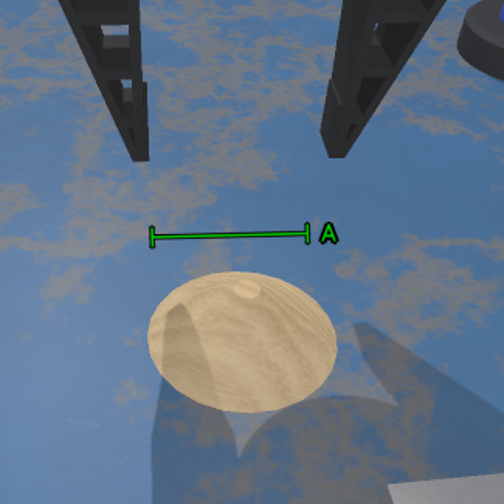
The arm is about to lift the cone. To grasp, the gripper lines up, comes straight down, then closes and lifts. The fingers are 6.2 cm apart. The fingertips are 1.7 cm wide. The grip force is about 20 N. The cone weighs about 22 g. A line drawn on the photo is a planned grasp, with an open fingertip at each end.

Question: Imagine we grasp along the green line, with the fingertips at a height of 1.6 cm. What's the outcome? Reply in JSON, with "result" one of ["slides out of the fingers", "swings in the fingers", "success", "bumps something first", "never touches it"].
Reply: {"result": "never touches it"}
